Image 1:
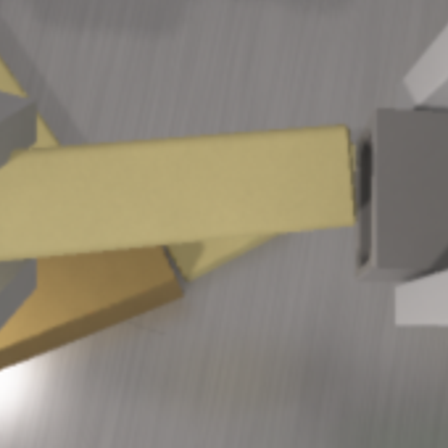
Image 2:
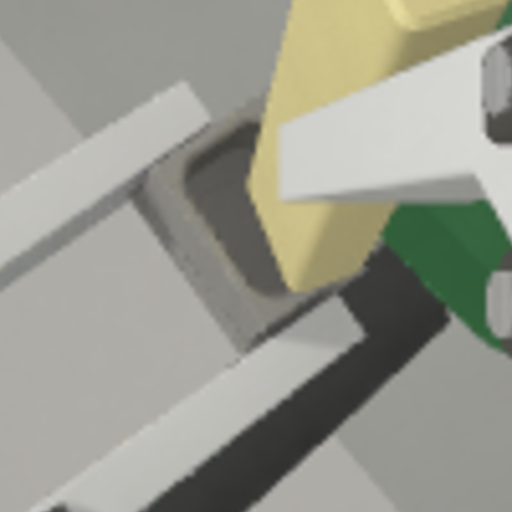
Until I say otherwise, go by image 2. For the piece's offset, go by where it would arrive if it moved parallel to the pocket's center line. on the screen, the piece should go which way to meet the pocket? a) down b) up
b

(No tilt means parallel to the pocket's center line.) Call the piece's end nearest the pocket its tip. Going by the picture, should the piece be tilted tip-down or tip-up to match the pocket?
tip-up

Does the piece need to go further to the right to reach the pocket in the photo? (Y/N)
N

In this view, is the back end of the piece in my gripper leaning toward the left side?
Yes

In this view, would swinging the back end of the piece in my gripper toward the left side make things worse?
Yes

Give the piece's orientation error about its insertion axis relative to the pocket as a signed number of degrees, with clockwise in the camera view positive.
15°
